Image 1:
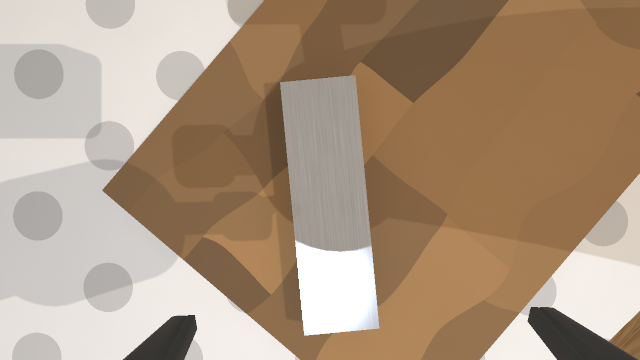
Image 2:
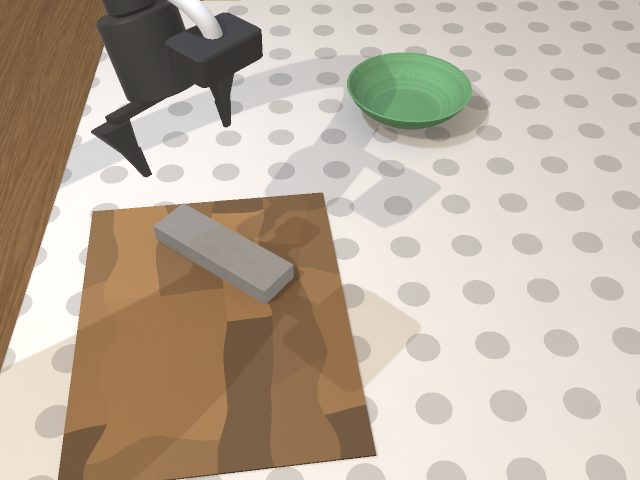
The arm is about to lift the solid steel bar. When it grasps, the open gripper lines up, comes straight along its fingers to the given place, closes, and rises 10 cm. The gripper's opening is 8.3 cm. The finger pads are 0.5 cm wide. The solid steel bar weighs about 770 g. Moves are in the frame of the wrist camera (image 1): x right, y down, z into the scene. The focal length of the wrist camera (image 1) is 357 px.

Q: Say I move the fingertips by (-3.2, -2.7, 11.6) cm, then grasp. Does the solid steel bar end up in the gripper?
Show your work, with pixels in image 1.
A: Open fingertips: (211, 194) and (355, 191)
Their height above the table: 0.5 cm
Way in: a finger hits the solid steel bar at (358, 203).
Answer: No.
